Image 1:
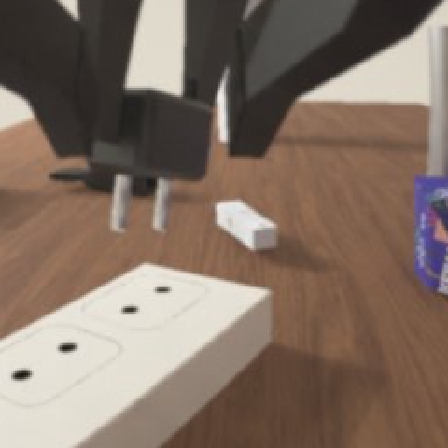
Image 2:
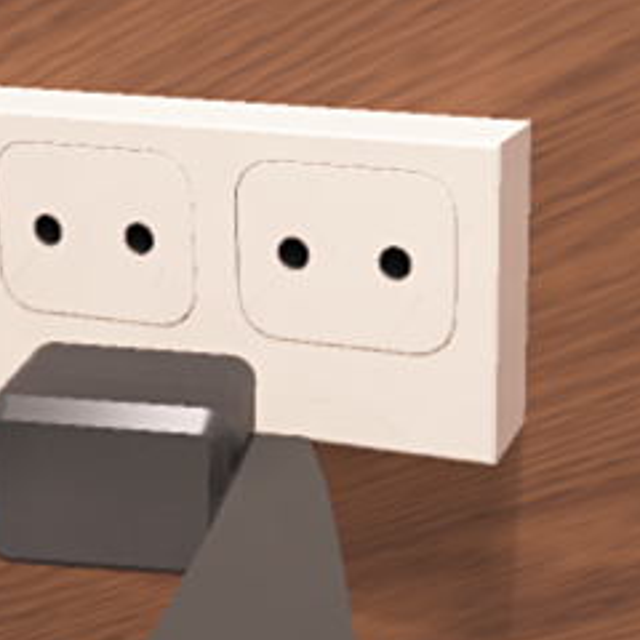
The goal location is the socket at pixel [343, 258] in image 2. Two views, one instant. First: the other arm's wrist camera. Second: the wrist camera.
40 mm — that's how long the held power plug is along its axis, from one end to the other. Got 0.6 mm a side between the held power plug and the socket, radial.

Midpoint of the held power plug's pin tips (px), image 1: (139, 230)
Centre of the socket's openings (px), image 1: (146, 299)
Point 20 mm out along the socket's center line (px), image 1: (143, 246)
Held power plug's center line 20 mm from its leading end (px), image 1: (147, 163)
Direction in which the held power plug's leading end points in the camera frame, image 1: [-0.12, 0.99, 0.12]
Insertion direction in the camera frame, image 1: [0.05, 0.94, 0.33]
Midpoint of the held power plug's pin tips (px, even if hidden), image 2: (172, 377)
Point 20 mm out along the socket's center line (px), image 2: (296, 291)
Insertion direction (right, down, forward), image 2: [0.28, -0.24, 0.93]
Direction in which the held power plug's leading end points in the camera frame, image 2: [0.02, -0.27, 0.96]
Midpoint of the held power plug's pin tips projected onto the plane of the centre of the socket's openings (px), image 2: (260, 315)
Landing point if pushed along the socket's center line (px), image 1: (146, 326)
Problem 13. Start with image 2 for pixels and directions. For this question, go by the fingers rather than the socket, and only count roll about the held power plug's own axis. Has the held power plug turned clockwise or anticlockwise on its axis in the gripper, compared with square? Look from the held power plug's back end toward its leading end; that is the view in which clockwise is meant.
Clockwise
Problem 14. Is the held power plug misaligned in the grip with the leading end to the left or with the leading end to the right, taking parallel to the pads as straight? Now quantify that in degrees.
0 degrees
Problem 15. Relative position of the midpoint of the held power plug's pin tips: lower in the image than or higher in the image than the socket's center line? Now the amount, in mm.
Lower, 12.0 mm
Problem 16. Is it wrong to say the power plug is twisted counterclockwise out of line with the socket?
Yes
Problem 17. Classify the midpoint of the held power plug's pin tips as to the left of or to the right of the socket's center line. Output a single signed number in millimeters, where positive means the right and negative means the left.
-16.3
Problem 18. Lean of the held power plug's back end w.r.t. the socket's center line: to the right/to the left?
Right
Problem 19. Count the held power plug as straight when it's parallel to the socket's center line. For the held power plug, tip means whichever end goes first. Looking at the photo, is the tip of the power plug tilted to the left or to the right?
To the left.
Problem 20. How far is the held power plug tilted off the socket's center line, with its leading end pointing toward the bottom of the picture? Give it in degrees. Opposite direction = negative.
-1
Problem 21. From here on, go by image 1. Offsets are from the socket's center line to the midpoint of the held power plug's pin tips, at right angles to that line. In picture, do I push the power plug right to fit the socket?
Yes
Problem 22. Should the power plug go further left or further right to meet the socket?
right
